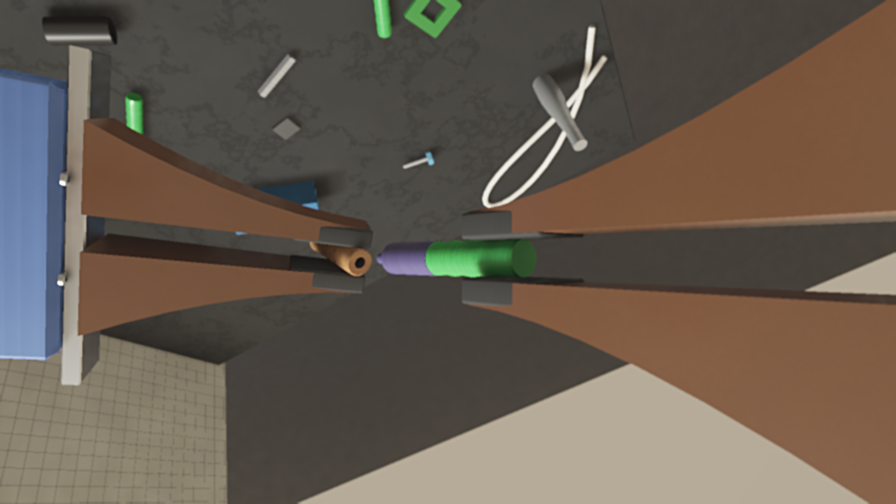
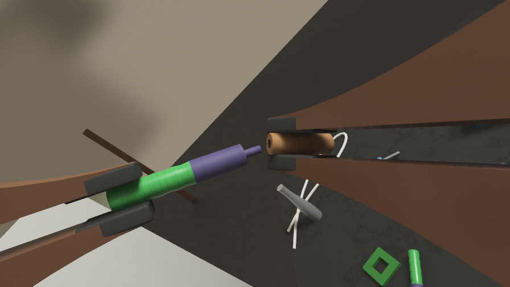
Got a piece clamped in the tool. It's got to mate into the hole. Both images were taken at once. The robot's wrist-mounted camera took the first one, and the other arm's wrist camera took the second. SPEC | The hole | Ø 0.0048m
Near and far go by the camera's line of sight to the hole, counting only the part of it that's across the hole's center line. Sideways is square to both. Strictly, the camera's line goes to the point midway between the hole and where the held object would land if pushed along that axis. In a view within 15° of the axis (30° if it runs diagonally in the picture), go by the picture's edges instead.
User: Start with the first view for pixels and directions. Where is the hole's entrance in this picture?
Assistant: (360, 262)
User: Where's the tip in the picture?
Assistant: (381, 258)
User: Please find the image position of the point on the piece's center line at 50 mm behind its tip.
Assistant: (465, 258)
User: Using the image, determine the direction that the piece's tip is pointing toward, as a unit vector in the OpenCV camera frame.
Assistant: [-0.65, 0.01, 0.76]
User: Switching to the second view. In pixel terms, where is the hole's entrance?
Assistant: (269, 143)
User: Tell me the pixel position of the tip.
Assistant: (260, 148)
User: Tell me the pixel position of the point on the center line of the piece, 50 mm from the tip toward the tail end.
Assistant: (165, 182)
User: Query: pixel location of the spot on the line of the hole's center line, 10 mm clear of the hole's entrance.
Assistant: (250, 143)
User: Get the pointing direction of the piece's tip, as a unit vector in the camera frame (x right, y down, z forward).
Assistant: [0.91, -0.31, 0.28]
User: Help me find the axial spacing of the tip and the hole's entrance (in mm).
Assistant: 3 mm
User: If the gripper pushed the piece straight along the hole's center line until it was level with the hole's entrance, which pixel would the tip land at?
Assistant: (264, 148)
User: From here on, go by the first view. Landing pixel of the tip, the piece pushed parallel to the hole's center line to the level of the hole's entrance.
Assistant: (377, 256)
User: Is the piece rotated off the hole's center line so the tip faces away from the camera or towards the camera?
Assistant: Away
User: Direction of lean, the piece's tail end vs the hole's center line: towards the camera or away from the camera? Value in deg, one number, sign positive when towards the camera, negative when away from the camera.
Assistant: 10.1
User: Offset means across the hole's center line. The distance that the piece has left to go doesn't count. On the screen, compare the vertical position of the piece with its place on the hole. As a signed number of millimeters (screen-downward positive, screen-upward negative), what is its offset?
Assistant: -6 mm
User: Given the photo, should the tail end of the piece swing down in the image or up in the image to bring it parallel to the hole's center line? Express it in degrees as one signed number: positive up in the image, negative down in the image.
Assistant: -15.1
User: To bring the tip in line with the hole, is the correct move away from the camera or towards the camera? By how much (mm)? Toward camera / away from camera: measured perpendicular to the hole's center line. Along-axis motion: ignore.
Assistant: Towards, 6 mm
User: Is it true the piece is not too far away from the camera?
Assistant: No
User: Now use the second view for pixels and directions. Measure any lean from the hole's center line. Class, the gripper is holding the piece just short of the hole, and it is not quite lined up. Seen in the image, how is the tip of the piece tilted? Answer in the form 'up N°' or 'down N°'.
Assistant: up 18.0°
